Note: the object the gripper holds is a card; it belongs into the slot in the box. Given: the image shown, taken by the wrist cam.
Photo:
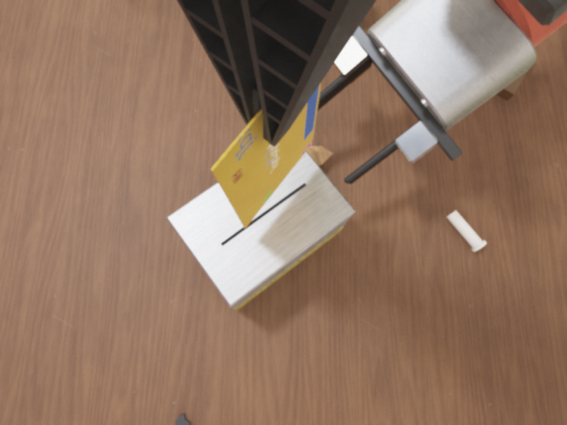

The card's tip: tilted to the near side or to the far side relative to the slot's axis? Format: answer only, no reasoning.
far side
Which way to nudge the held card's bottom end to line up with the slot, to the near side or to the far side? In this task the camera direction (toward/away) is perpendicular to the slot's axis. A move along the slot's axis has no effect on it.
near side
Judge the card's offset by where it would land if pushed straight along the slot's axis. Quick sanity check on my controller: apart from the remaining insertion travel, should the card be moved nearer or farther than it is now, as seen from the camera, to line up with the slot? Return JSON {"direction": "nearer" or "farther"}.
{"direction": "nearer"}
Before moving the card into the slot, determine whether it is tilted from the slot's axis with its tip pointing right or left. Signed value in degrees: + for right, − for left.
+3
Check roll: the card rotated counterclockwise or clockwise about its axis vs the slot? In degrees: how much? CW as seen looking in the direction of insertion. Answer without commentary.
counterclockwise, 15°
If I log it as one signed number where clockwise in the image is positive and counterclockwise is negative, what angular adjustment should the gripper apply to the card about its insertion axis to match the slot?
15°
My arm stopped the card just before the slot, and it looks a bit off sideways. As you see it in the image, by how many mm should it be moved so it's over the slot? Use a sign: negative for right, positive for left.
+6 mm
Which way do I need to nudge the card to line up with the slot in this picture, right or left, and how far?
Left, 6 mm
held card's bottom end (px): (278,184)
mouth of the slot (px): (264,213)
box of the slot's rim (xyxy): [221, 183, 305, 245]
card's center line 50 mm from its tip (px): (275,146)
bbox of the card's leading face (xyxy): [245, 145, 310, 226]
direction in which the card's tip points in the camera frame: [0.01, 0.22, 0.98]
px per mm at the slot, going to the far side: 1.9
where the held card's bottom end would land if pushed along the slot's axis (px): (277,194)
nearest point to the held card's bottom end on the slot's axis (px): (264,205)
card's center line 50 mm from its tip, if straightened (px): (283,142)
